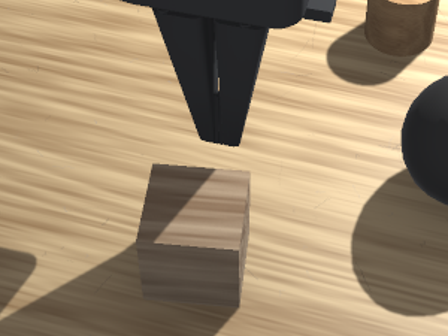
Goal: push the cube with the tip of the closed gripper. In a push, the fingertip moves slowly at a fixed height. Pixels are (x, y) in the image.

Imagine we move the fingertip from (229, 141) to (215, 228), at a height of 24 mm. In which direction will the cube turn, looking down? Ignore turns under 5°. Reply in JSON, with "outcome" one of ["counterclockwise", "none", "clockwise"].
{"outcome": "clockwise"}
